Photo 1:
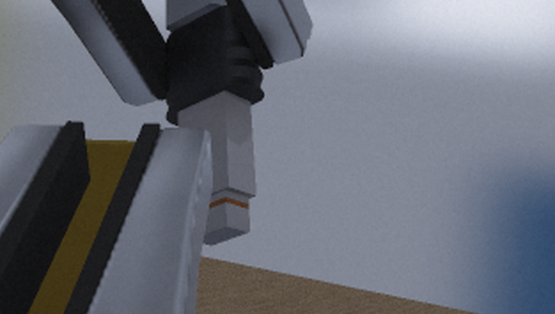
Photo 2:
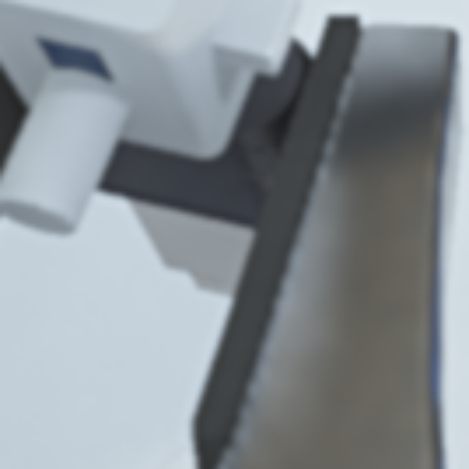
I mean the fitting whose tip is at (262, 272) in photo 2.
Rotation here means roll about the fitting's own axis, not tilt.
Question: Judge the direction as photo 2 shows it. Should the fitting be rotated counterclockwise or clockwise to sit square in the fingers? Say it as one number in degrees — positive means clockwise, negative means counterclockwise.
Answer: -13

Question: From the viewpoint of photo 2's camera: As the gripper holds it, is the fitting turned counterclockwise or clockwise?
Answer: Clockwise

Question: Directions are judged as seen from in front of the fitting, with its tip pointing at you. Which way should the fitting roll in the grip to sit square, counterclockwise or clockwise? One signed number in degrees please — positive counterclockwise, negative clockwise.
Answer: -13
